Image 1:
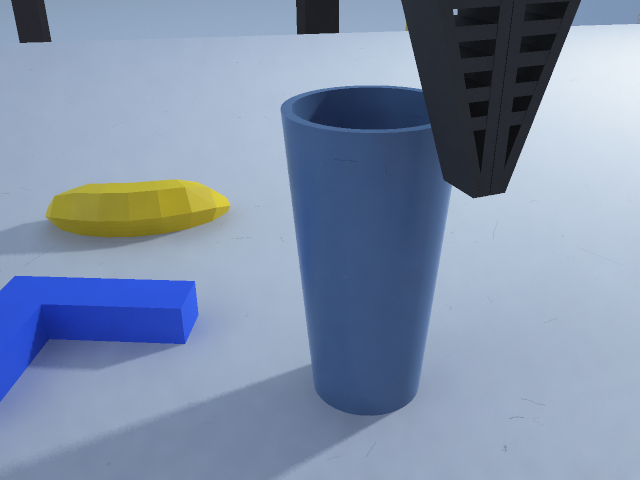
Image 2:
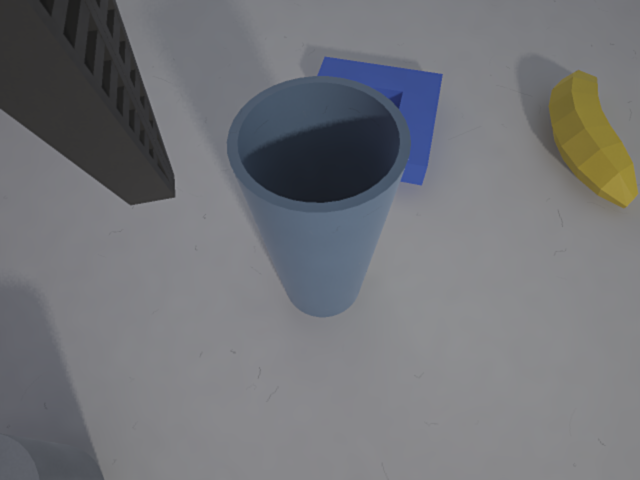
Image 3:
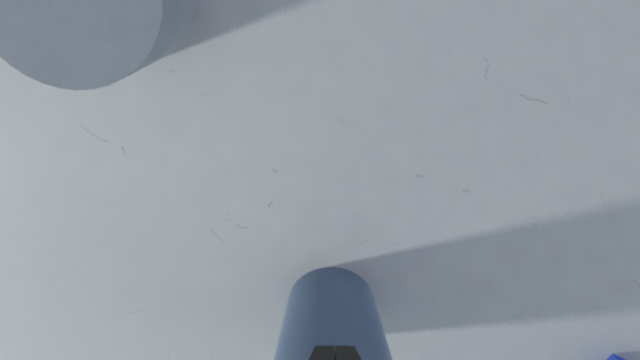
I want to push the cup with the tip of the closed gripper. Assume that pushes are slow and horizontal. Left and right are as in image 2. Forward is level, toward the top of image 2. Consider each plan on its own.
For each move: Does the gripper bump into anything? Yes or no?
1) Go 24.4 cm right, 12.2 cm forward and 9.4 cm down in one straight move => Yes
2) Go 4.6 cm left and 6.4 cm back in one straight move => No
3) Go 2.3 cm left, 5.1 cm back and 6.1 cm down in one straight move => No
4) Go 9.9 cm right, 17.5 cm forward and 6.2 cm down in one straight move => Yes
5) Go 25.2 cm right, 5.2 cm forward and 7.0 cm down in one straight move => Yes
